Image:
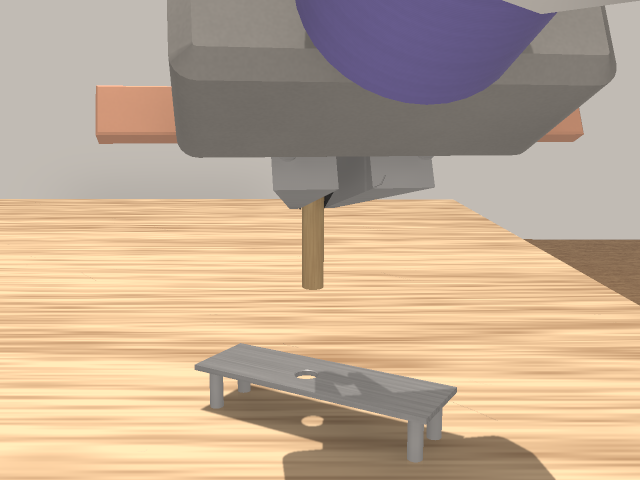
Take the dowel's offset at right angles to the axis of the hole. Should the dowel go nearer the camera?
Yes

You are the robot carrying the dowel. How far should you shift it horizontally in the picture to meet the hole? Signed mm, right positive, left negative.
-2.3 mm

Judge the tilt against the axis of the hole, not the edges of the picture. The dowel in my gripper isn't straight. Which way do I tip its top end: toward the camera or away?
Away from the camera.

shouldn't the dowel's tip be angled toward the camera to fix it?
yes

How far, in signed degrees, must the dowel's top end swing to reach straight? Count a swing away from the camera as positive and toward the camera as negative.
+3°
